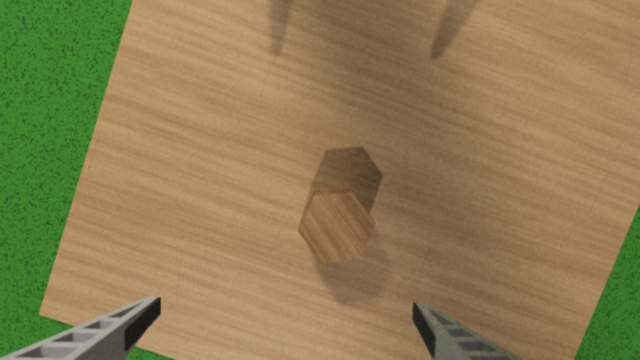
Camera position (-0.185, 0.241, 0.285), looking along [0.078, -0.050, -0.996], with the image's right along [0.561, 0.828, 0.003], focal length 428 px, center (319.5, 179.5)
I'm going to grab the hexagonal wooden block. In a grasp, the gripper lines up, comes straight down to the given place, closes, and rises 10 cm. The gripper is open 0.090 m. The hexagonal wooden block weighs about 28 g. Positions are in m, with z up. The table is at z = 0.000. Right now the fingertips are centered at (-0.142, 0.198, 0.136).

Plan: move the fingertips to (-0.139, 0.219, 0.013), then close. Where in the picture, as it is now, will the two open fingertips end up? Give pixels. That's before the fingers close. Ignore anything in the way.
(261, 216) and (401, 219)

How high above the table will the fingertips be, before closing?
0.013 m

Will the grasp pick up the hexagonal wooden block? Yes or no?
Yes

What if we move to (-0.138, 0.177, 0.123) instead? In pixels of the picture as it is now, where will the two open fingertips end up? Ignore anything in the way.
(137, 328) and (366, 333)
